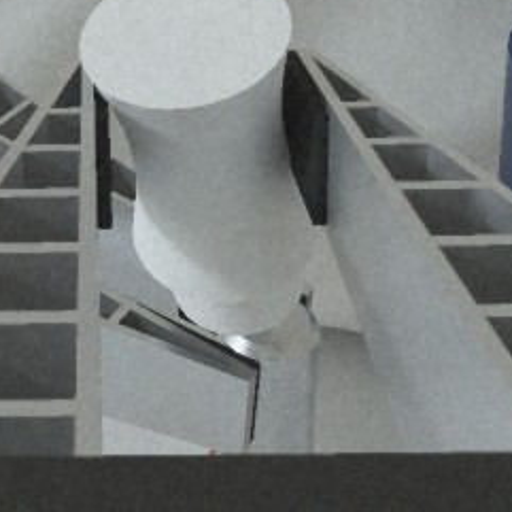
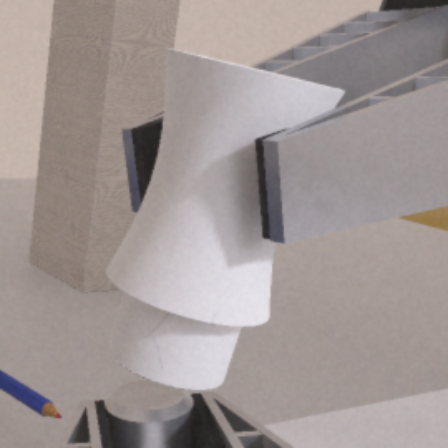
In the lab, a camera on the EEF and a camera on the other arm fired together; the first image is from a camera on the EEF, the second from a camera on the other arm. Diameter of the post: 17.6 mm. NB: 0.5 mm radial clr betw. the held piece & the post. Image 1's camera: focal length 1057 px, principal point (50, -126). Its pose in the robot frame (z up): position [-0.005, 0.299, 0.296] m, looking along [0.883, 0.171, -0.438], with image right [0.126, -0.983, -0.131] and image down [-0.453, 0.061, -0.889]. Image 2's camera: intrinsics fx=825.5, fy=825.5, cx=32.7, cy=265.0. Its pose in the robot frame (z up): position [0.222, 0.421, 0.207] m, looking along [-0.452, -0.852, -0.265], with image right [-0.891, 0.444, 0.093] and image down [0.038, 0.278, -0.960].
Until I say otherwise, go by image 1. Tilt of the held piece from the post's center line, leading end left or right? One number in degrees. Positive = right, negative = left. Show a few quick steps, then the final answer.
Leading end at (237, 277)
50 mm back along its center line: (190, 63)
If it were straight, that would be at (241, 12)
The difference has a component of 46.7 px left
At about 6.59 px/mm, that's 46.7 / 6.59 = 7.1 mm
Its tail end leans asin(7.1 / 50) = 8° that way, so its leading end points right
=> +8

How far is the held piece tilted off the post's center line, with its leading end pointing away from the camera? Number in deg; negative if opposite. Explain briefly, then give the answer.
If it were straight, the held piece would be seen about 52° from end-on
It's seen about 37° from end-on
Its tail end leans 52 - 37 = 15° toward the camera, so its leading end points away from the camera
=> +15

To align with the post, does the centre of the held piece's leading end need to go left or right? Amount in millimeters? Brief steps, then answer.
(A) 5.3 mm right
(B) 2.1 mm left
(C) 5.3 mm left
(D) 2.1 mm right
Leading end at (237, 277), post at (268, 317)
Gap along the axis ≈ 8.5 mm
Pushed straight on, it lands at (237, 318)
Its miss has a component of 31.1 px left
Scale that way ≈ 5.84 px/mm
Offset = 31.1 / 5.84 = 5.3 mm
=> A

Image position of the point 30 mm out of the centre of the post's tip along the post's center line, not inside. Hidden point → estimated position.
(271, 168)

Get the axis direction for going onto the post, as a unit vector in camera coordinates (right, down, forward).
[0.04, 0.95, 0.30]

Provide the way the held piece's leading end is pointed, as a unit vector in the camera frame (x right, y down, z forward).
[0.23, 0.83, 0.51]

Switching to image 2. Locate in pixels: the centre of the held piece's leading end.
(165, 362)

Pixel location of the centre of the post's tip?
(148, 394)

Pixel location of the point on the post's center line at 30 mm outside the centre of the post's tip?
(141, 250)

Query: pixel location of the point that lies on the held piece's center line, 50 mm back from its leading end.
(242, 105)

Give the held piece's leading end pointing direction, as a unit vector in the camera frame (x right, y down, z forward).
[-0.22, 0.93, 0.29]

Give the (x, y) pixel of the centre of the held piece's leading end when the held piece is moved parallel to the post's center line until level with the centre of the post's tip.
(167, 402)
